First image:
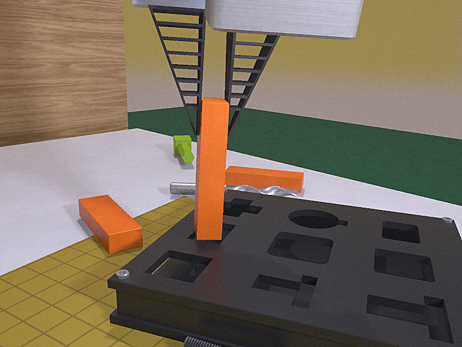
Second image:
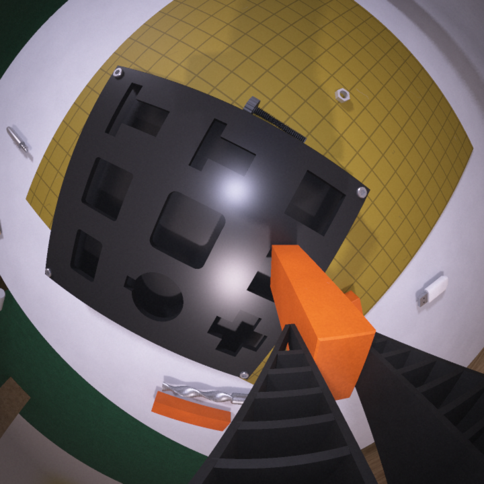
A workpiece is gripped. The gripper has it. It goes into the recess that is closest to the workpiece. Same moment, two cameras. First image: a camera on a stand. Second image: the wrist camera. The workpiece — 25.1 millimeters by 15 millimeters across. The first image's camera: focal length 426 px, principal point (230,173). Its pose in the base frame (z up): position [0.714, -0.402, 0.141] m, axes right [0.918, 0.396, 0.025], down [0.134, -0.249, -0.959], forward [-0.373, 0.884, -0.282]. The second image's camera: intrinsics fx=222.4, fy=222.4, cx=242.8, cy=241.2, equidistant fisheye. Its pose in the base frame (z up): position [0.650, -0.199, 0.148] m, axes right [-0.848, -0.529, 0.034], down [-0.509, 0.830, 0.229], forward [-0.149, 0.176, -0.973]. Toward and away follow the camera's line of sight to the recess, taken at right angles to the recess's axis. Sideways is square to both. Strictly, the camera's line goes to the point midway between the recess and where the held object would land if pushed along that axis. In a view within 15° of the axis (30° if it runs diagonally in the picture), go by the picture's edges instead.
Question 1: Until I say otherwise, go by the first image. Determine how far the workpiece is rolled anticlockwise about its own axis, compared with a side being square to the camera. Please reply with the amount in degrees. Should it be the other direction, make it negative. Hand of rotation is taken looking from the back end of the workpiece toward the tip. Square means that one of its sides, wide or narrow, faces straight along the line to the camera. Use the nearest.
6.7
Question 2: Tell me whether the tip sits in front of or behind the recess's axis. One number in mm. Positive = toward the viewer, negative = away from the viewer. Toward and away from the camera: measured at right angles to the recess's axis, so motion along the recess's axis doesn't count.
7.5
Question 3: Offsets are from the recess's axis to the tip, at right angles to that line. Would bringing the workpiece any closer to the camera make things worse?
Yes
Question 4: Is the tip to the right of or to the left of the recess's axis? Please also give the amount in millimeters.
left, 3.5 mm
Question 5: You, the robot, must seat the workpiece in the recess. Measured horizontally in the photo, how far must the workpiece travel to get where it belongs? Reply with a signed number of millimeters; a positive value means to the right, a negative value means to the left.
+3.5 mm
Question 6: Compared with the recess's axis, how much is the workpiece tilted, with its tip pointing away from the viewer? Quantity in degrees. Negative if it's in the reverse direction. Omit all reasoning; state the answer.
-0.1
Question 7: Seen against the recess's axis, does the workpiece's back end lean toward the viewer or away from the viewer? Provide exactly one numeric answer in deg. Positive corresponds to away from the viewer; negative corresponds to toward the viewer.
0.1
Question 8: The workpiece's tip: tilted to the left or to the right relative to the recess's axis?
left
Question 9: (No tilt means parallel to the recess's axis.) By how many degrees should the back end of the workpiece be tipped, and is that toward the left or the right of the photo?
2.0°, toward the left.
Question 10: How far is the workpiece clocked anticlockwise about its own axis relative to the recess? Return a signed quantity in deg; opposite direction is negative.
28.0
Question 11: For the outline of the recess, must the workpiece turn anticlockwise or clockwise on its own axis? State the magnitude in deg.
clockwise, 28.0°
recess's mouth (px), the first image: (212,231)
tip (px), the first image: (207,231)
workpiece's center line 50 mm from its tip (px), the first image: (210,155)
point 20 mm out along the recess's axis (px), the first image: (212,202)
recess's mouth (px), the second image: (275,275)
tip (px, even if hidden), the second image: (284,266)
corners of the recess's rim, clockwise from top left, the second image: (272,244), (304,260), (277,303), (246,290)
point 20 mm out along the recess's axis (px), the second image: (281,290)
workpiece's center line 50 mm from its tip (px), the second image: (306,310)
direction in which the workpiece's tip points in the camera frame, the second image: [0.00, -0.23, 0.97]
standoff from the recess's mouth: 3.1 mm
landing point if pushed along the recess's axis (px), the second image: (282,264)
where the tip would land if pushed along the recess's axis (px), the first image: (207,236)
